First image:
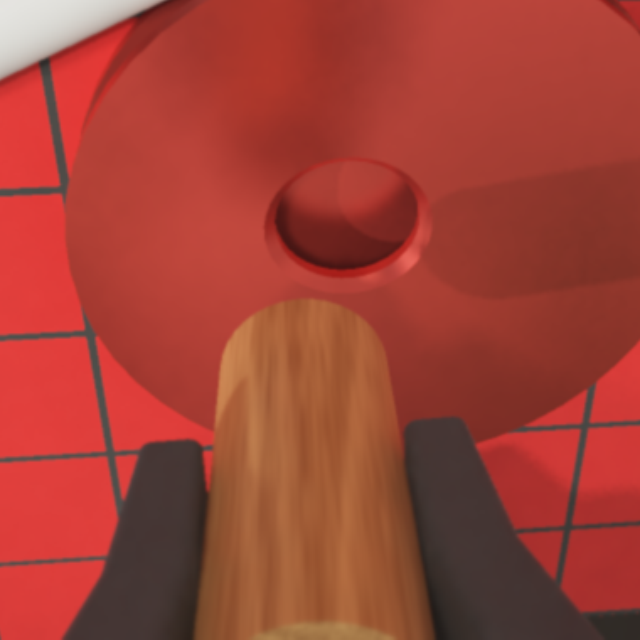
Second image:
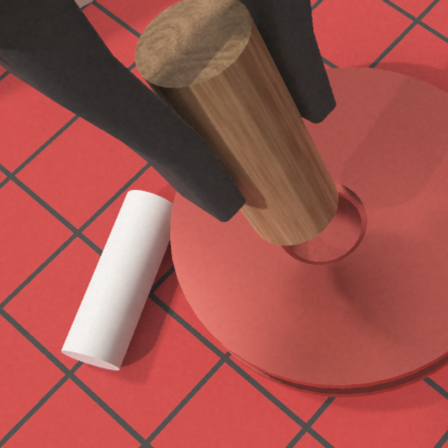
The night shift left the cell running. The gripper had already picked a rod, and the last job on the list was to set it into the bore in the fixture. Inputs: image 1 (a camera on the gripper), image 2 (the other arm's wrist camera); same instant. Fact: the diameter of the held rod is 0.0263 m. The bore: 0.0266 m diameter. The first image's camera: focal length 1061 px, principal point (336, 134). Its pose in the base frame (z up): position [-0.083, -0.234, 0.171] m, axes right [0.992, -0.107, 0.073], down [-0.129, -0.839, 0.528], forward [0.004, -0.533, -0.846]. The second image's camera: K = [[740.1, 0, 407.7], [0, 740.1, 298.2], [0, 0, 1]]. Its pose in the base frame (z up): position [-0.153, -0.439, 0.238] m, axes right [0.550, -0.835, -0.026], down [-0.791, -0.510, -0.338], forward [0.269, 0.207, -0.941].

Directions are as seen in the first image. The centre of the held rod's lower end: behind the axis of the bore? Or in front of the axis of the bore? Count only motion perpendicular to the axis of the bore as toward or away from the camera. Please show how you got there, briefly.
The first image: leading end at (304, 373), bore at (348, 228)
The second image: leading end at (294, 205), bore at (321, 222)
Let g be the gap along the axis, d the offset away from the first image's camera, and s the offset to the right in the first image
s ≈ -9.8 mm
In the first image it looks 21.5 mm out along the axis: 0.61 g + 0.79 d + 0.03 s = 21.5
In the second image it looks 6.7 mm out along the axis: 0.45 g - 0.72 d + 0.53 s = 6.7
Solving: g = 31.6 mm, d = 3.2 mm
=> Behind
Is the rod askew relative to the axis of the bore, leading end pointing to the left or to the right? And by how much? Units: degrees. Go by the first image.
0°
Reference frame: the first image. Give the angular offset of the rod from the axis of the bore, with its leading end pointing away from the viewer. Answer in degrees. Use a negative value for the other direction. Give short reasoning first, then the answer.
If it were straight, the rod would be seen about 45° from end-on
It's seen about 33° from end-on
Its tail end leans 45 - 33 = 12° toward the viewer, so its leading end points away from the viewer
=> 12
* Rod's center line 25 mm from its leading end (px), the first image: (308, 475)
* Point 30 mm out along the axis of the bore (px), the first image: (364, 343)
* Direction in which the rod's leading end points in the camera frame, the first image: [-0.05, -0.34, 0.94]
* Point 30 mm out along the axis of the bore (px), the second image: (307, 177)
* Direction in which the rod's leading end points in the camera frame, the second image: [0.20, 0.44, 0.88]
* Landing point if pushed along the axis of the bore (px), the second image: (310, 249)
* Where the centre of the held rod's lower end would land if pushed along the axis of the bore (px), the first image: (296, 248)
